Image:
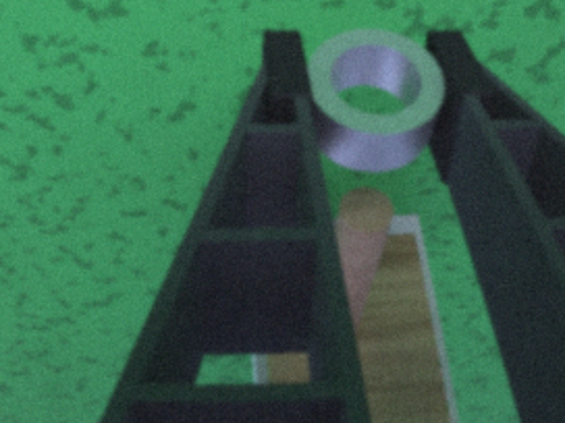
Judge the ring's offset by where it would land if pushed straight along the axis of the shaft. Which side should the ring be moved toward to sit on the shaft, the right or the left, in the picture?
right
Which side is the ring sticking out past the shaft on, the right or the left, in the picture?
left
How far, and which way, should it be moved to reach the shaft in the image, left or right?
3.4 mm right
